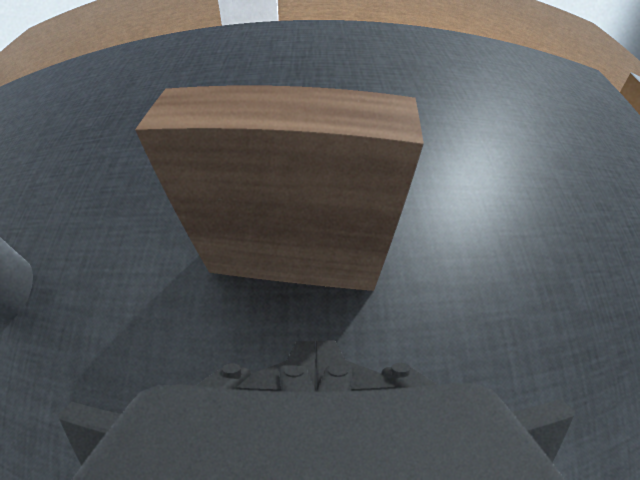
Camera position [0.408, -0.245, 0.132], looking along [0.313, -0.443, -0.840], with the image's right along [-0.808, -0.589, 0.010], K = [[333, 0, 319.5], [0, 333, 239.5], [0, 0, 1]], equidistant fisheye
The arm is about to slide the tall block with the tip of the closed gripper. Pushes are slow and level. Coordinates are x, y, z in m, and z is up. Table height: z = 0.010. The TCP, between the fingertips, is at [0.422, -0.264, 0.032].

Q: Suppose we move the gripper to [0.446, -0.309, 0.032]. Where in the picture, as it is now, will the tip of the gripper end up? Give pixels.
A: [336, 220]

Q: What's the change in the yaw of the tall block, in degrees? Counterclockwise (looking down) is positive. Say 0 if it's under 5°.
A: 30

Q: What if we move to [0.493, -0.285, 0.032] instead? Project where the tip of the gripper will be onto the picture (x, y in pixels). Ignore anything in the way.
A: [205, 202]

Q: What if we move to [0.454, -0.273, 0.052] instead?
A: [245, 247]

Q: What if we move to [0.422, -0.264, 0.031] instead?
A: [316, 355]
